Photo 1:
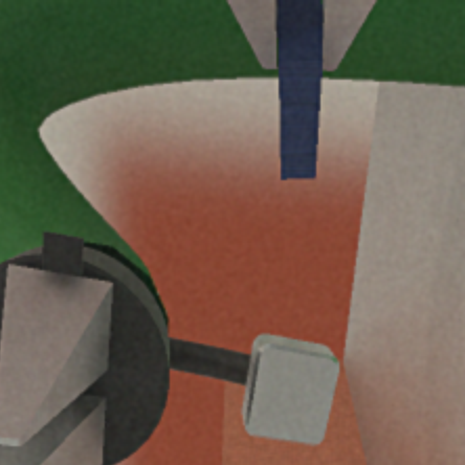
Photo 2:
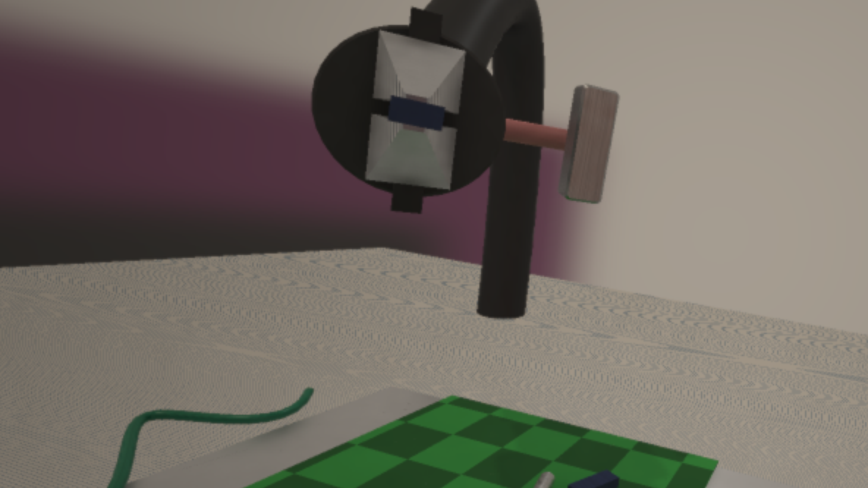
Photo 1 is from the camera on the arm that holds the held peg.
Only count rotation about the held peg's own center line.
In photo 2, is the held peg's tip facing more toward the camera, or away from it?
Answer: toward

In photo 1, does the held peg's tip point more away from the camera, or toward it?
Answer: away
